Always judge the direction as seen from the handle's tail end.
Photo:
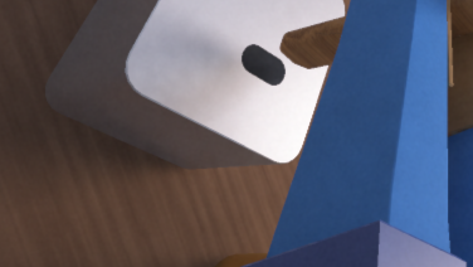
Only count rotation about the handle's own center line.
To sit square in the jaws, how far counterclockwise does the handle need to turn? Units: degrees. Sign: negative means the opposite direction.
9
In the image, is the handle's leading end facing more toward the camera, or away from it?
Away
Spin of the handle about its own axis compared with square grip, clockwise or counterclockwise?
Clockwise
